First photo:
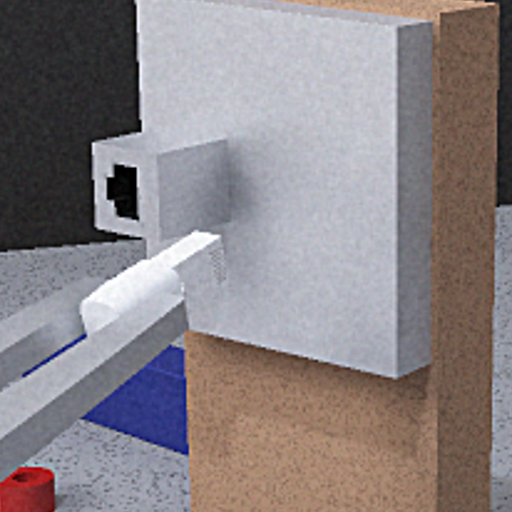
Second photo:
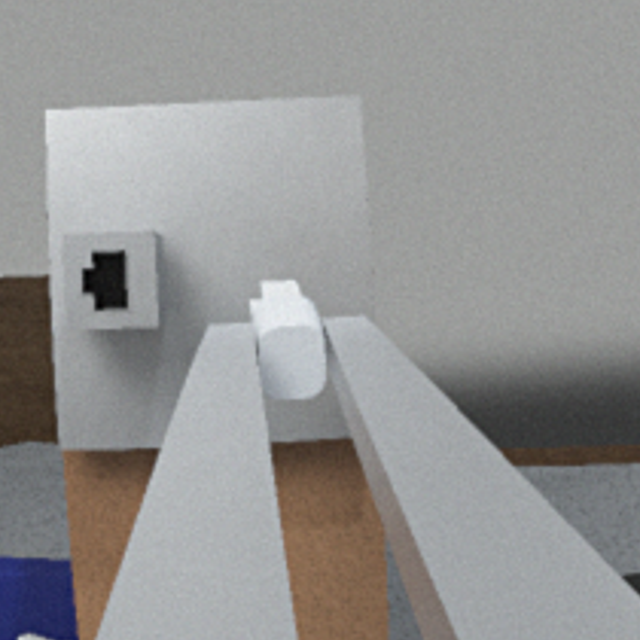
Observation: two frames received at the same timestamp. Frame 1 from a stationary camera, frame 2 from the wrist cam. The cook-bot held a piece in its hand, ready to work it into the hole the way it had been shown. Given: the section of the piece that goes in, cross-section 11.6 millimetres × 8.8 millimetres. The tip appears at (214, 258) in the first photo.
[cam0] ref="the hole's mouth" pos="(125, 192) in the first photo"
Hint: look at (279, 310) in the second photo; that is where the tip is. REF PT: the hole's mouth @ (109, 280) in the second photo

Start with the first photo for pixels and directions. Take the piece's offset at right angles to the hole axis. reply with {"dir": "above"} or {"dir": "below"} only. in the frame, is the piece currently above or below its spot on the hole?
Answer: {"dir": "below"}
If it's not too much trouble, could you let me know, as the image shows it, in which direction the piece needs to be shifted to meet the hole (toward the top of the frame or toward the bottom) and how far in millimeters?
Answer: Toward the top of the frame, 18.5 mm
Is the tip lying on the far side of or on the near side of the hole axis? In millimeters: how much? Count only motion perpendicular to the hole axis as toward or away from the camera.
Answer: near side, 28.8 mm
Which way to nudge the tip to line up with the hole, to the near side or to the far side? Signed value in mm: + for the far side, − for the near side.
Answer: 28.8
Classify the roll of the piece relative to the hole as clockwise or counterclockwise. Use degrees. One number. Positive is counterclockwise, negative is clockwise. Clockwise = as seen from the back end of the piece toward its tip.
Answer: 0.0
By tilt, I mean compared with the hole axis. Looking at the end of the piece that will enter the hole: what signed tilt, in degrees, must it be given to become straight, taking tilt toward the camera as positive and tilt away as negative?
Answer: -4.7°
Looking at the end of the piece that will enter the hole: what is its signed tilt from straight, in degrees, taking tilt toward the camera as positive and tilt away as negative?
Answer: 4.7°
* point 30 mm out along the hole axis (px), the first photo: (18, 218)
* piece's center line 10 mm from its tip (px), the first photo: (181, 279)
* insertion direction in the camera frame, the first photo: [0.46, -0.23, 0.86]
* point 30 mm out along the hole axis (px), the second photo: (87, 279)
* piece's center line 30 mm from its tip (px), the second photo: (291, 358)
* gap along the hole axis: 9.4 mm
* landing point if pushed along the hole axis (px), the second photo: (277, 309)
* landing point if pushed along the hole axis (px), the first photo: (244, 248)
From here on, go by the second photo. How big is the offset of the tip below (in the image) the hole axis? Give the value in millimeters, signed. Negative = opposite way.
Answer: 5.5
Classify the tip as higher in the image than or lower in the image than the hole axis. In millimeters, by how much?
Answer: lower, 5.5 mm
